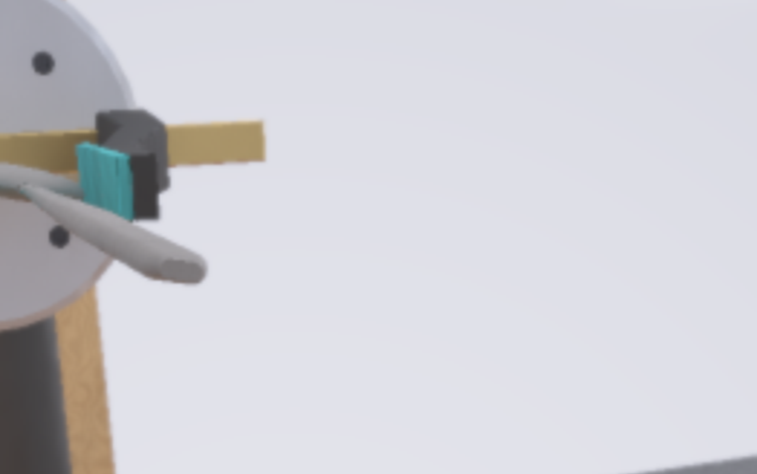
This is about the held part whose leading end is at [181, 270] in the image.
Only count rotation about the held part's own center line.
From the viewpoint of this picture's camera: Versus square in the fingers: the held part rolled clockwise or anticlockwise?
Clockwise
